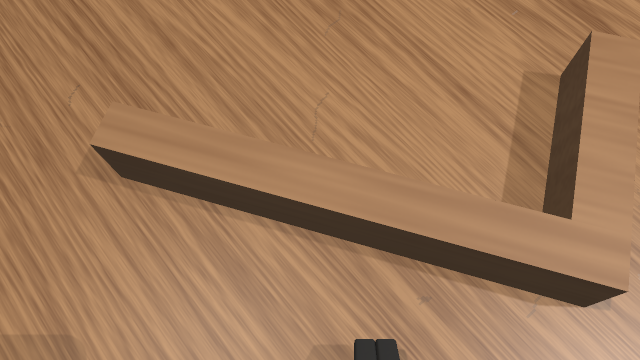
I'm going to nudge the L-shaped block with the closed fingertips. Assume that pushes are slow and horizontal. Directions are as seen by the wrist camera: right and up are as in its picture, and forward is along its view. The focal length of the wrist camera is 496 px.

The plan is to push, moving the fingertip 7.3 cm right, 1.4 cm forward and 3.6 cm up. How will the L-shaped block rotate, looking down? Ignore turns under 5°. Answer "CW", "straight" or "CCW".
CCW

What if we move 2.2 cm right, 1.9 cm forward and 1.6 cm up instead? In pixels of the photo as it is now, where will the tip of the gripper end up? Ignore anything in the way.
[440, 273]

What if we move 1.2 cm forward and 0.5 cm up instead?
[369, 315]

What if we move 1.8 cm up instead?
[374, 277]

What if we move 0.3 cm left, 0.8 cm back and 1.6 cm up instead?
[367, 293]
